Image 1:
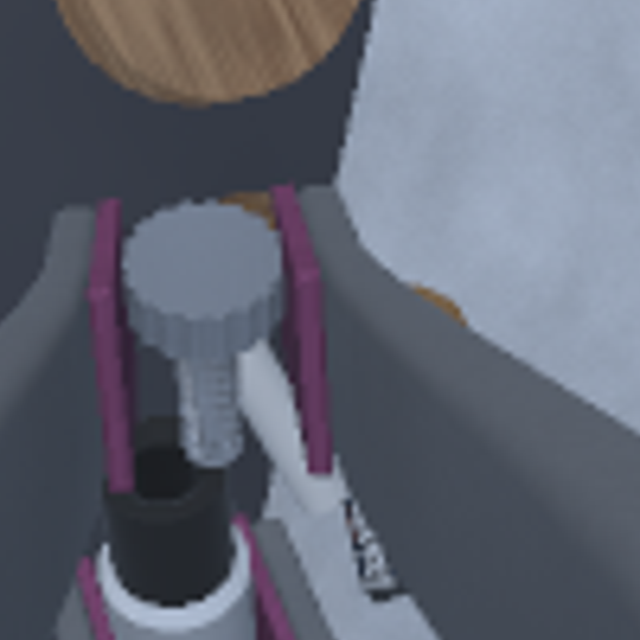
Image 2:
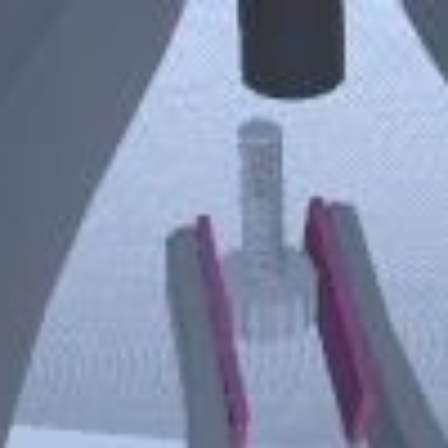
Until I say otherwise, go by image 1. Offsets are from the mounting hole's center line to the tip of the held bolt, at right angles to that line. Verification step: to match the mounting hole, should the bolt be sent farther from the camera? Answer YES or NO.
YES
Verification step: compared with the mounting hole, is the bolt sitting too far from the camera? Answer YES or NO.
NO
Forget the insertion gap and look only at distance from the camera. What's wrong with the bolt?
Too close to the camera.
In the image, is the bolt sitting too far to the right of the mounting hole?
Yes
